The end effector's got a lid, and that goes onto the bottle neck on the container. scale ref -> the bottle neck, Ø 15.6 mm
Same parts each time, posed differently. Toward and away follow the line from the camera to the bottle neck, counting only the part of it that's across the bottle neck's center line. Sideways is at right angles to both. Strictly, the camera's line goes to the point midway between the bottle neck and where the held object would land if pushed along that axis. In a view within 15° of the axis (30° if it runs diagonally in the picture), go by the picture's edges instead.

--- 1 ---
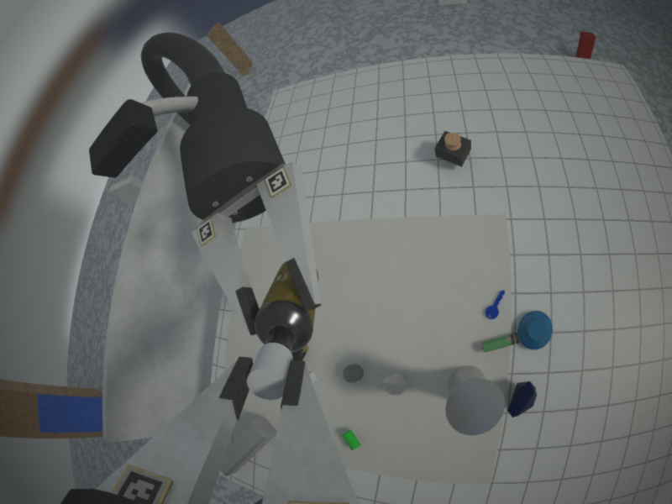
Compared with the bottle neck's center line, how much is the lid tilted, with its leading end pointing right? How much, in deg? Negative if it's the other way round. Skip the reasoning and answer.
1

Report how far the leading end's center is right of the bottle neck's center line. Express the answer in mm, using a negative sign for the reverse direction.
0

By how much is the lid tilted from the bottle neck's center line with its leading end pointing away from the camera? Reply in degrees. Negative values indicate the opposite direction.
3

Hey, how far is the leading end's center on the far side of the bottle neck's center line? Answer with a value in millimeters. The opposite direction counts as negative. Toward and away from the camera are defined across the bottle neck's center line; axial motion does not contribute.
0

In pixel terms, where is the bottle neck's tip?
[276, 352]

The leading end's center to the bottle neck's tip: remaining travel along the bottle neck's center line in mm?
4 mm

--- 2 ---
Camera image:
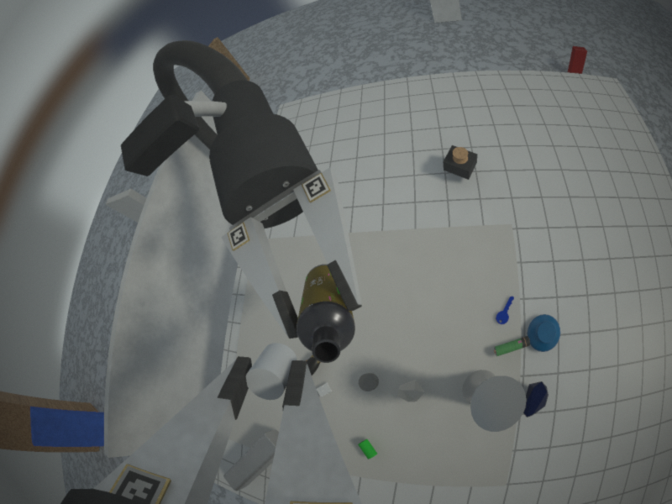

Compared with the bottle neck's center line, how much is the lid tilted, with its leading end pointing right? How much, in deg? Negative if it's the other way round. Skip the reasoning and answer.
10

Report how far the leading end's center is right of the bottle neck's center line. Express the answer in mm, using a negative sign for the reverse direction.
-24

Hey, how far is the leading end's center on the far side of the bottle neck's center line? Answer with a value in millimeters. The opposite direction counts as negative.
4

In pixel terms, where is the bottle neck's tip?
[326, 351]

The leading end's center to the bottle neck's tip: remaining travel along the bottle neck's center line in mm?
6 mm

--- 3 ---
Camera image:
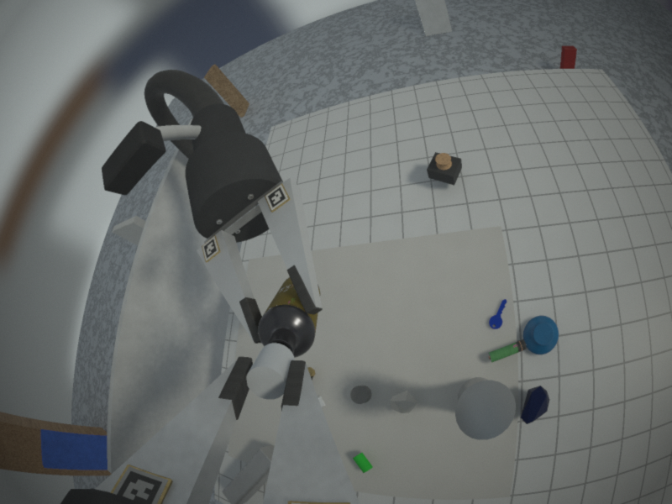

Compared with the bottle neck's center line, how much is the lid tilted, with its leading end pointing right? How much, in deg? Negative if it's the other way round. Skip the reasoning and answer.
3

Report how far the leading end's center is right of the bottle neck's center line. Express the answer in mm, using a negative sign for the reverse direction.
0

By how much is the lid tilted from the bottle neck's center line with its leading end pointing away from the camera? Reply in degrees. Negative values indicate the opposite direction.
-2

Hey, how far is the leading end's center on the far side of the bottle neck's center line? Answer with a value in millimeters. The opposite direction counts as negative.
0

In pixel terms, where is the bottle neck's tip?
[279, 351]

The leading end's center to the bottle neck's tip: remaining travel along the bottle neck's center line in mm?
7 mm

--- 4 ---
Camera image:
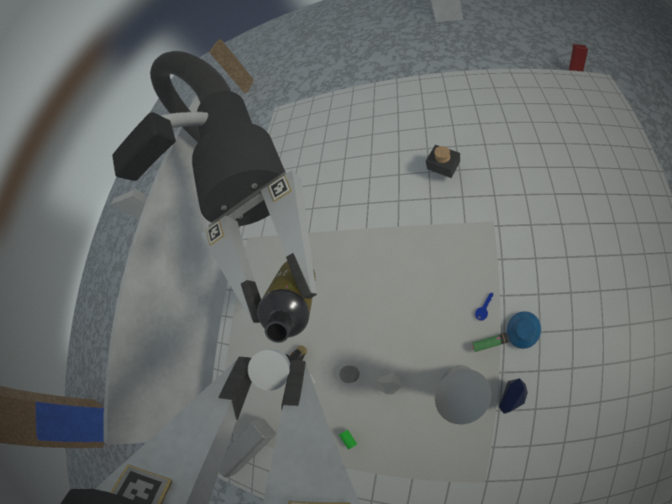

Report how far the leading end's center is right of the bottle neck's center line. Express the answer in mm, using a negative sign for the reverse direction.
4

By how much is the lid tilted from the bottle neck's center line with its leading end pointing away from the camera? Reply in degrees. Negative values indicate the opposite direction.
32

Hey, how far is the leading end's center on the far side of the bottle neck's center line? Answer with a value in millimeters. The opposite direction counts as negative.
4

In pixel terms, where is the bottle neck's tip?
[276, 332]

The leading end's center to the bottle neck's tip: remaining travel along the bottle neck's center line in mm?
30 mm

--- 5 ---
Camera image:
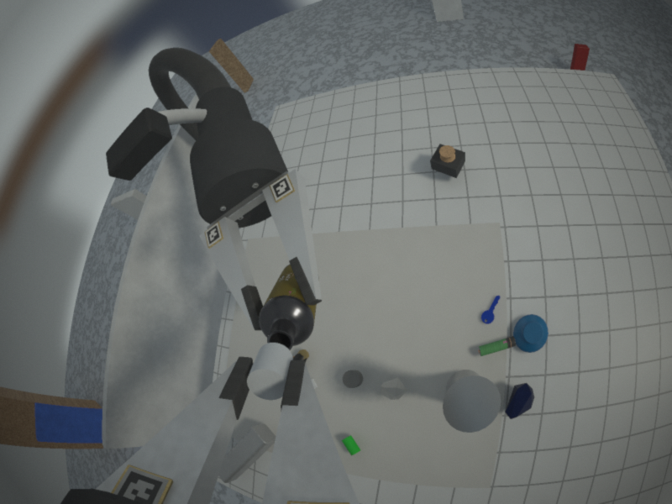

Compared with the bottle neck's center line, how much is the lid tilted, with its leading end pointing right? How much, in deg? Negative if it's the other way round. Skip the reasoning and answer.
0

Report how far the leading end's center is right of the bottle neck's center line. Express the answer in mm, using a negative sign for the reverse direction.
0

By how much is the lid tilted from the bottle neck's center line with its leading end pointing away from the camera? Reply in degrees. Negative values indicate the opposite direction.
0

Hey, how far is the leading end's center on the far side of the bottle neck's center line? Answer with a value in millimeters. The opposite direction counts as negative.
0

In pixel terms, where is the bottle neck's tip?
[280, 342]

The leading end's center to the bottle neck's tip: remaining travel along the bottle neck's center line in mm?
16 mm
